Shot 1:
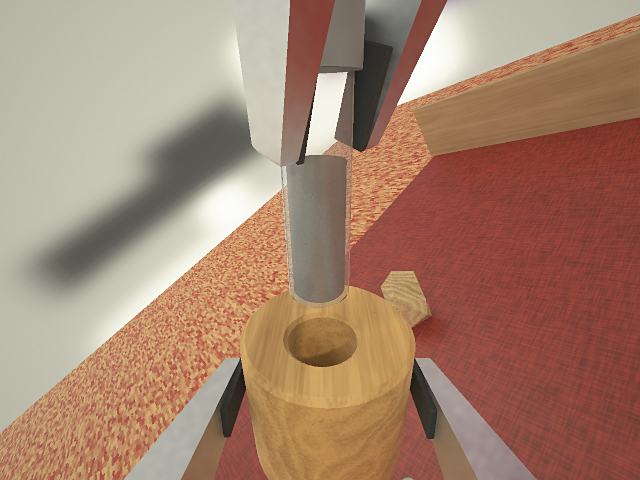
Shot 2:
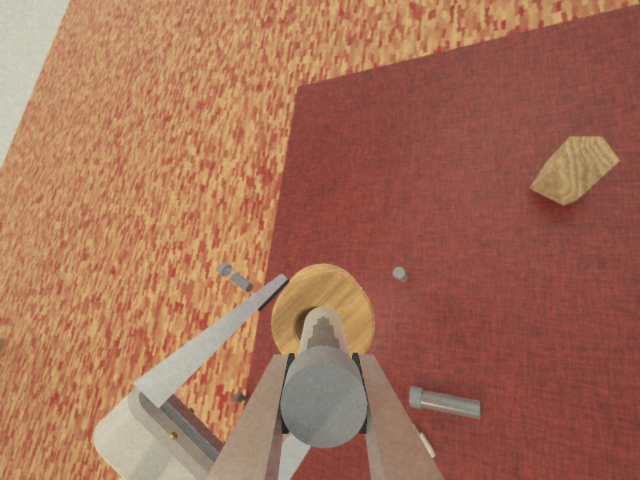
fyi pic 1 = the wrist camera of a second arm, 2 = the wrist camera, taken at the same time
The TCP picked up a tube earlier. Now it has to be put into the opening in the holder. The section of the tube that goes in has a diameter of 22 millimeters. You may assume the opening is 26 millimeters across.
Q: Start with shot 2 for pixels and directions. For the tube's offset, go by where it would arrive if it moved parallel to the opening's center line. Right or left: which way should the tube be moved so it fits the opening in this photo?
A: left
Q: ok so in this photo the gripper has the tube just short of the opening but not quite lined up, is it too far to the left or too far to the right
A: too far to the right
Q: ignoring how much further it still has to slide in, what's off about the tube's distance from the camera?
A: it's too close
